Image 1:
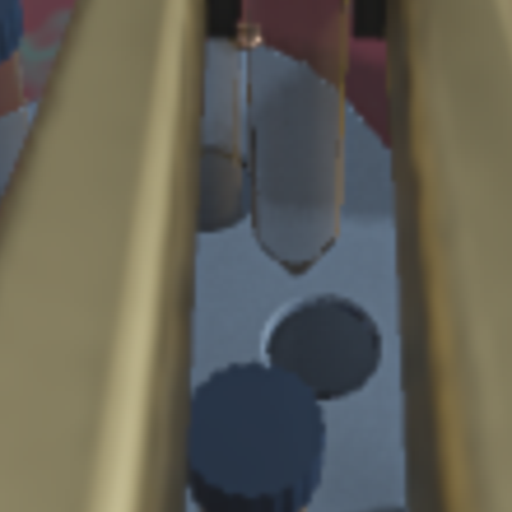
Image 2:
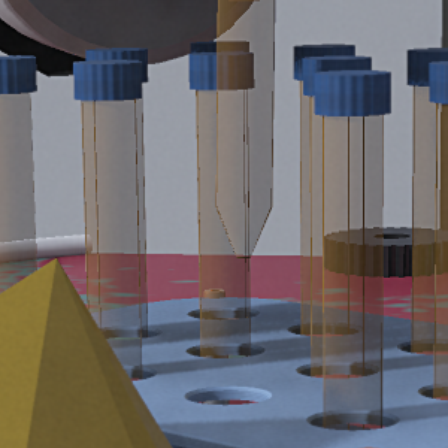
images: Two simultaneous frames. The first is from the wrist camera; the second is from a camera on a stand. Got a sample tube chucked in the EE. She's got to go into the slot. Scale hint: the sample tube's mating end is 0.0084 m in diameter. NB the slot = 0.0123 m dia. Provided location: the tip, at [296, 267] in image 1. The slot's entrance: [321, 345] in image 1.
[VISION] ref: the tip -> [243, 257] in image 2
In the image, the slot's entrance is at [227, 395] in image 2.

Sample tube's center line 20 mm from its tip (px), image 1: [296, 145]
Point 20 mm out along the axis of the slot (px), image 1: [329, 243]
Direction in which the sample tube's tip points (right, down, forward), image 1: [0.00, 0.71, 0.71]
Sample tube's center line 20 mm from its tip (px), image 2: [245, 122]
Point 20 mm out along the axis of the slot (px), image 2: [226, 263]
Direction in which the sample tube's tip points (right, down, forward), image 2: [-0.01, 0.97, 0.23]
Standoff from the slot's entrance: 20.3 mm
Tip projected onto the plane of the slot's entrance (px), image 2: [245, 390]
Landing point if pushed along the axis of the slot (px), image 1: [291, 370]

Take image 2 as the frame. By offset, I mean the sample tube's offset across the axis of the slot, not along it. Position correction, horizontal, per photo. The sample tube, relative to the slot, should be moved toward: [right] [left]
Left

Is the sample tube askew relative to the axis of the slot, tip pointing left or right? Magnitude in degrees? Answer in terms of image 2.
1° left

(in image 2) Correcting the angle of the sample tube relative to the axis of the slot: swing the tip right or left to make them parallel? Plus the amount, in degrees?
1° right

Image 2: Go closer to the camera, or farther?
Closer.
